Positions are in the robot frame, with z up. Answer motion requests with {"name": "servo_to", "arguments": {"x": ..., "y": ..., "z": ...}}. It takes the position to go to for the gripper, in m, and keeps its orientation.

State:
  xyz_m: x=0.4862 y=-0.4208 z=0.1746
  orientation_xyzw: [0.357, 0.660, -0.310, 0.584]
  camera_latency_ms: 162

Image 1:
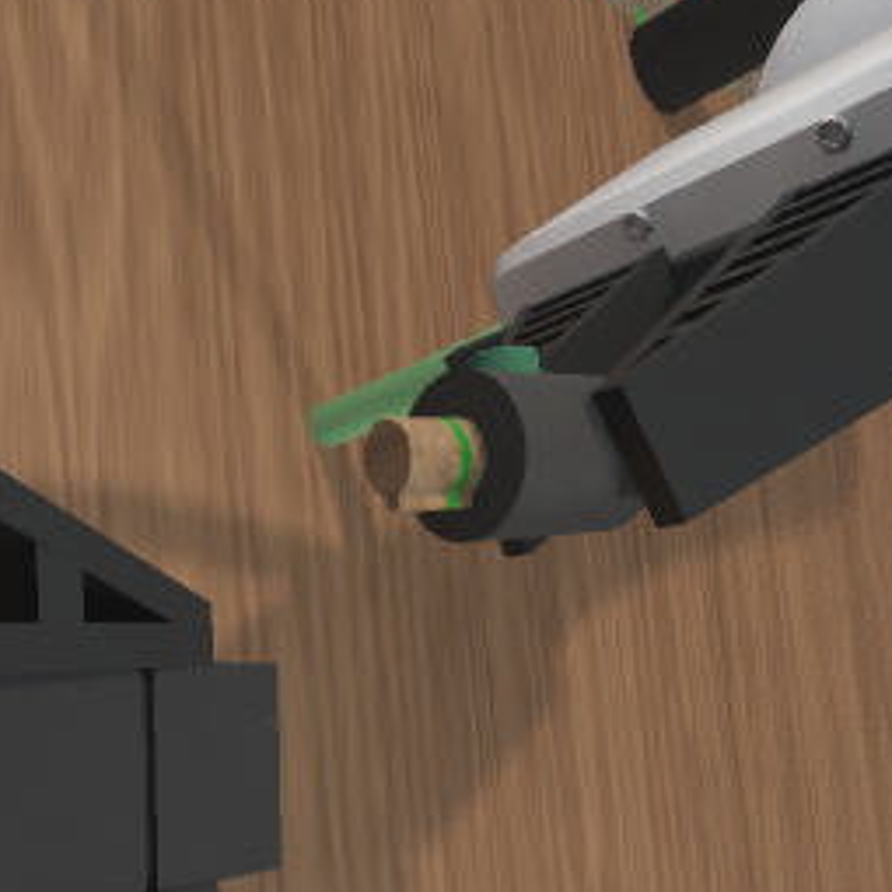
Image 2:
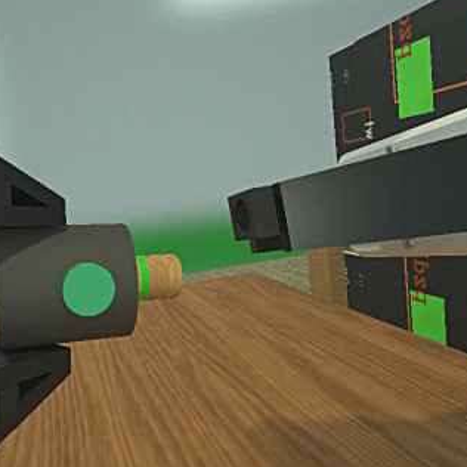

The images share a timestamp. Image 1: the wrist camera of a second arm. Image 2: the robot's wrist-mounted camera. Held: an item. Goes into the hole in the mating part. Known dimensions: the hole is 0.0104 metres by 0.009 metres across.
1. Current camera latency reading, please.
162 ms
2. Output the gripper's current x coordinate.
0.4862
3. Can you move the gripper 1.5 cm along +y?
{"name": "servo_to", "arguments": {"x": 0.4862, "y": -0.4058, "z": 0.1746}}
